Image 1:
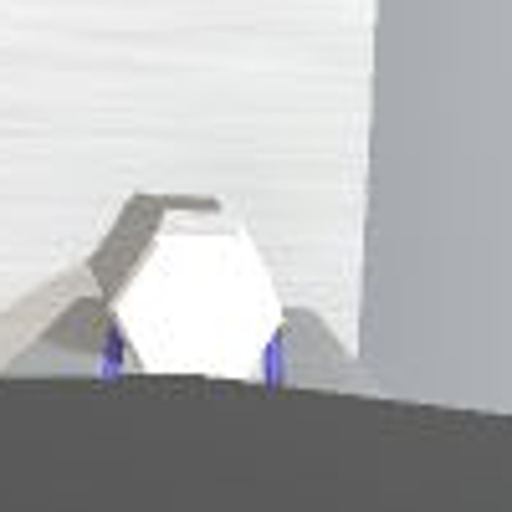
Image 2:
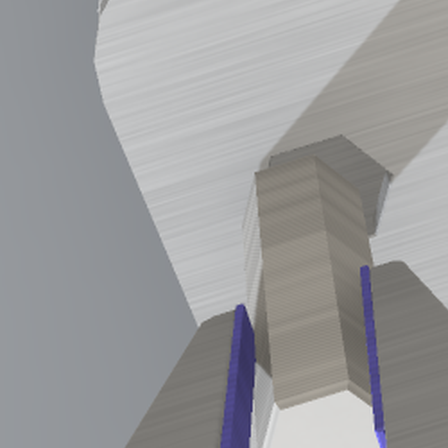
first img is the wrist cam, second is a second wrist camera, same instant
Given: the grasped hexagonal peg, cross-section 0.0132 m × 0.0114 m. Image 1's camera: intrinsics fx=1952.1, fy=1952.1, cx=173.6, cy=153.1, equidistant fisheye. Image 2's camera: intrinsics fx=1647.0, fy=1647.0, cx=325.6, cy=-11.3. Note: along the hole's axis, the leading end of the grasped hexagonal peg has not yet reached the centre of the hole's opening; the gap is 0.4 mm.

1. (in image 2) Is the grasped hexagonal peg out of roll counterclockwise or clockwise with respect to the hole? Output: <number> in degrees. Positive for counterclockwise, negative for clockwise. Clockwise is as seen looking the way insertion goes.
0

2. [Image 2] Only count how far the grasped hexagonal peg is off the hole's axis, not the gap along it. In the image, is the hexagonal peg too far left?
Yes

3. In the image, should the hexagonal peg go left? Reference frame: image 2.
No

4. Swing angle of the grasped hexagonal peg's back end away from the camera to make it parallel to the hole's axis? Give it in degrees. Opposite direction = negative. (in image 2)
+2
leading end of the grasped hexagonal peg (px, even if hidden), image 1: (198, 271)
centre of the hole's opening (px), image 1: (169, 266)
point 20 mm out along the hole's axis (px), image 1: (165, 275)
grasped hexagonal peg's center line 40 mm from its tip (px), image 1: (195, 313)
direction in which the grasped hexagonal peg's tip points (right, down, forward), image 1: [0.02, -0.02, 1.00]
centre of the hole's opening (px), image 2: (324, 196)
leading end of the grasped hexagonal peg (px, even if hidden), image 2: (299, 204)
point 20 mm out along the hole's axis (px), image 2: (343, 307)
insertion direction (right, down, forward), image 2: [-0.09, -0.42, 0.90]
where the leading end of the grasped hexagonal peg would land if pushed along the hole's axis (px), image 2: (299, 202)
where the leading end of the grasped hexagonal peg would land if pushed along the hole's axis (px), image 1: (198, 271)

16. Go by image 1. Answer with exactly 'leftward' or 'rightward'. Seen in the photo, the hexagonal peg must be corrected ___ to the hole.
leftward

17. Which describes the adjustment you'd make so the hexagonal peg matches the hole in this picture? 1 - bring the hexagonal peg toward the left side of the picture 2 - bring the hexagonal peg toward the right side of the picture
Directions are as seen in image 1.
1
